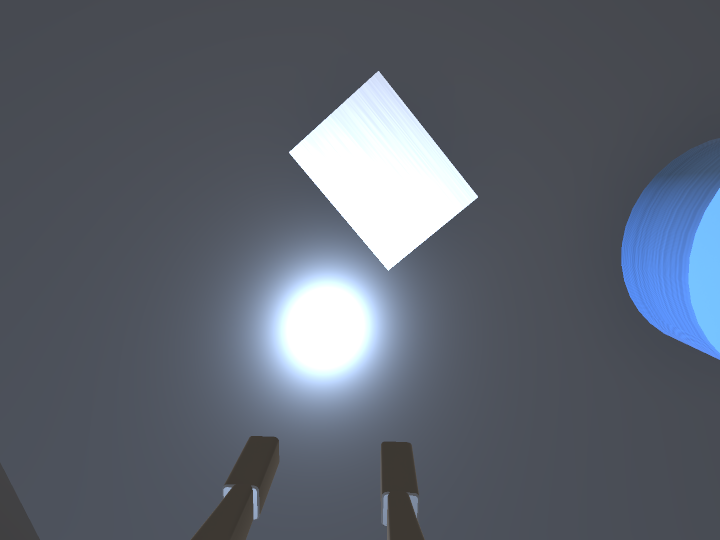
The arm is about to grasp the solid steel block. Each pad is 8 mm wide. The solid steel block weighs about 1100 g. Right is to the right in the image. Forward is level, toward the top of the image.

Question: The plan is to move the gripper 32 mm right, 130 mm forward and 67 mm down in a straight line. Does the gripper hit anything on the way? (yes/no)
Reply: yes
